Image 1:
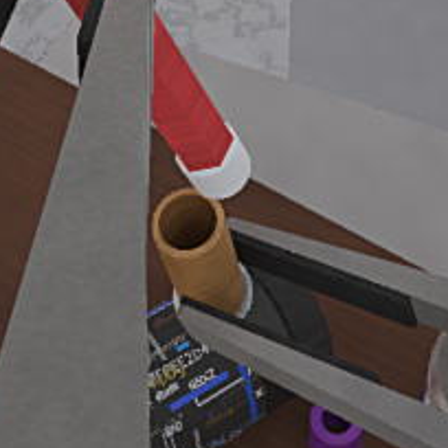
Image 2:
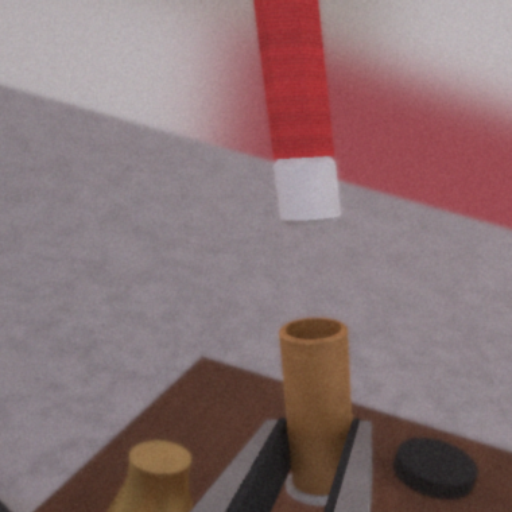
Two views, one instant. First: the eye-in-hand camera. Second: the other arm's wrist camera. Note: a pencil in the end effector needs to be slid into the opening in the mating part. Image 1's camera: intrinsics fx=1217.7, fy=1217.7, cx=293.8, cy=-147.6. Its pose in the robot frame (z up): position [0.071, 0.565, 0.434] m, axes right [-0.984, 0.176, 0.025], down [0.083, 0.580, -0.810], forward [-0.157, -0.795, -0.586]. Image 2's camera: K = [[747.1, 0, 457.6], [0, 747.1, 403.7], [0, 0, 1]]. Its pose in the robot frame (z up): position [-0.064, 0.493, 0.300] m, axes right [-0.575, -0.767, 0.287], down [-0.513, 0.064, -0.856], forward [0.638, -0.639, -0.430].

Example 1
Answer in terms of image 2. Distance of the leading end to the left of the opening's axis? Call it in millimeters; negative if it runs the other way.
-1.0
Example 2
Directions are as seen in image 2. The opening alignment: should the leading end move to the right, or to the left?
Left
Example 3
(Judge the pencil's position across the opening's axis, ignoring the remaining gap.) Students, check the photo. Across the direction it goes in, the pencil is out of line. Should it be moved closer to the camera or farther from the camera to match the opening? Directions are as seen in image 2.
Farther
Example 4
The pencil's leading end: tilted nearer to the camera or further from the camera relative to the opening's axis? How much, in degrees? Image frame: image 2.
Nearer, 9°
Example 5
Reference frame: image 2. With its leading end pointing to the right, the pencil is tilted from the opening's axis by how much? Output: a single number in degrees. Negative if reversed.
3
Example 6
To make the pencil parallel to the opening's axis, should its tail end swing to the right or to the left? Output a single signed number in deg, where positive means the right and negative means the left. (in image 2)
3
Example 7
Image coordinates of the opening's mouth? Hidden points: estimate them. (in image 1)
x=187, y=221
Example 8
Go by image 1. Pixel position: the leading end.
x=222, y=172
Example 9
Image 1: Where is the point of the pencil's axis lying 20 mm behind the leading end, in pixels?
x=187, y=120
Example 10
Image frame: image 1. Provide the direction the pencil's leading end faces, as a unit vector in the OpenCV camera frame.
[0.24, 0.62, 0.75]
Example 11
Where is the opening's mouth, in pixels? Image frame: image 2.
x=313, y=328
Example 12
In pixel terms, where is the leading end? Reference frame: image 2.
x=311, y=222
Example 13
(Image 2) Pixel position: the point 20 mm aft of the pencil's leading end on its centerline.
x=297, y=103
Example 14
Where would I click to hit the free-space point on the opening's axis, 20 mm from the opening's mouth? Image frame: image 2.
x=306, y=233
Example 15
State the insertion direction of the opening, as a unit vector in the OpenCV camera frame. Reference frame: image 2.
[-0.03, 0.88, 0.46]
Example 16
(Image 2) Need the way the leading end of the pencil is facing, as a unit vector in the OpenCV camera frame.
[0.05, 0.94, 0.33]
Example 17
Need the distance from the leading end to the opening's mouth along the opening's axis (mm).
24.5 mm
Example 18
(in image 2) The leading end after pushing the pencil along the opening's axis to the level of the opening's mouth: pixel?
x=319, y=347
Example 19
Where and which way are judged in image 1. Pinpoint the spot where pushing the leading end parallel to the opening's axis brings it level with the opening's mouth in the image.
x=238, y=228
